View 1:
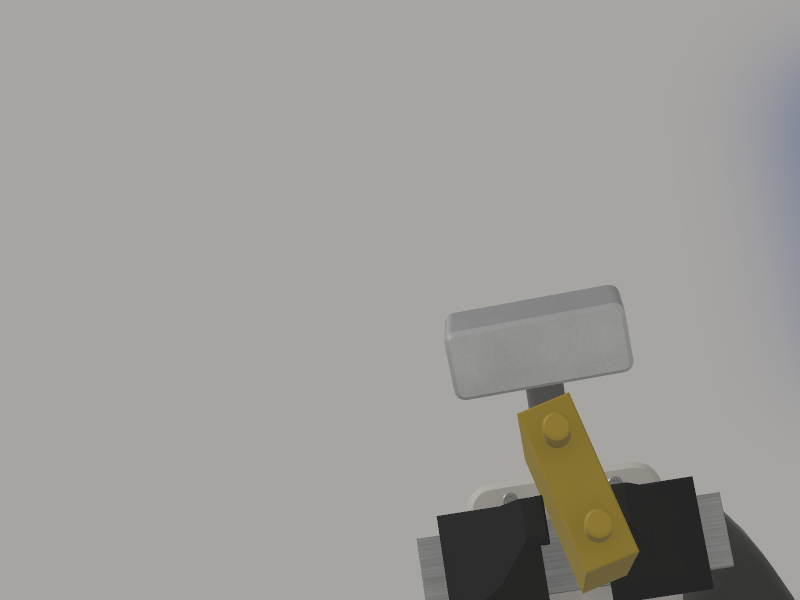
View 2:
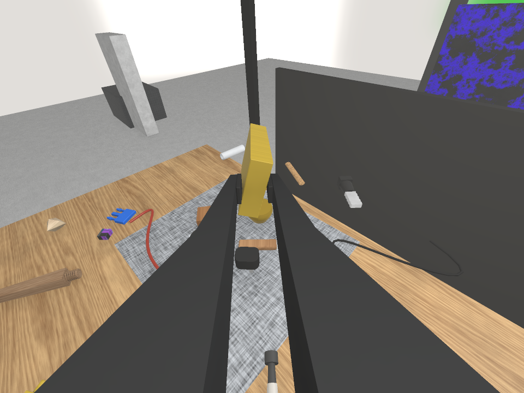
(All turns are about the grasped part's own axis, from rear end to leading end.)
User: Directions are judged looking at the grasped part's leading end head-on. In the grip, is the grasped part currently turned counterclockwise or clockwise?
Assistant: Counterclockwise
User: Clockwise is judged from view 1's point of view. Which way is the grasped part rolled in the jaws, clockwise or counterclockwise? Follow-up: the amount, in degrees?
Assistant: Counterclockwise, 14 degrees
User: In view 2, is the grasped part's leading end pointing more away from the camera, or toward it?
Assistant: Away
